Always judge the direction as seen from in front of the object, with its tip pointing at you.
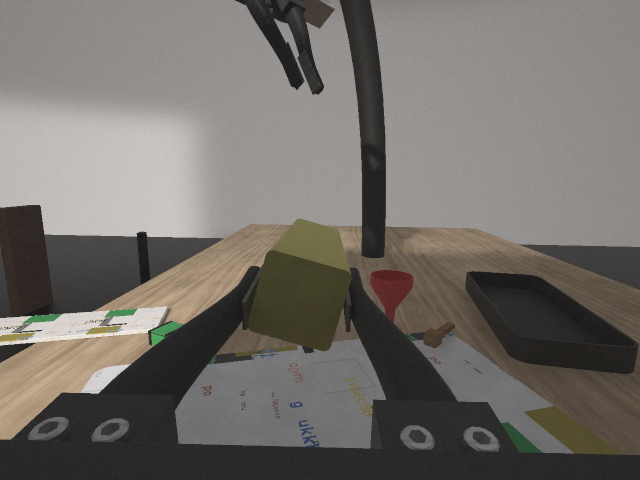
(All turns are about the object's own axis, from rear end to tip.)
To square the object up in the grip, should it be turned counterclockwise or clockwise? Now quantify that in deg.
clockwise, 15 deg
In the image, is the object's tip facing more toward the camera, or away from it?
away
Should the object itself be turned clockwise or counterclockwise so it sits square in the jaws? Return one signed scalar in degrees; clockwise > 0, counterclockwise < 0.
15
